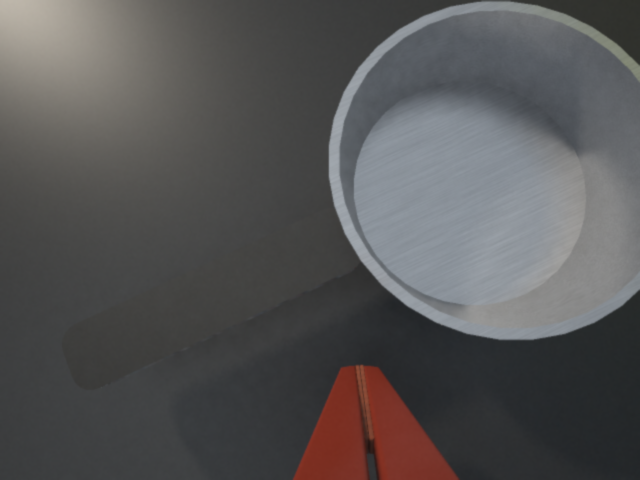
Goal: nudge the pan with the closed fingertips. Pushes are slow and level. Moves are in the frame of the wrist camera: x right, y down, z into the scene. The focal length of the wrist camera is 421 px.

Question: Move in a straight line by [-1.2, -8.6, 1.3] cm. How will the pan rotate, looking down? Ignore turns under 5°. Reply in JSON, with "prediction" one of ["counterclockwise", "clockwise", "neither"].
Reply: {"prediction": "clockwise"}

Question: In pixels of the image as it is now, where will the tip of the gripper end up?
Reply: [322, 122]

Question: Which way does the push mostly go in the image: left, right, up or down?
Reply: up

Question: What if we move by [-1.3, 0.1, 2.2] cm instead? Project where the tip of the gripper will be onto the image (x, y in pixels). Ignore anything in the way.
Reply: [321, 356]
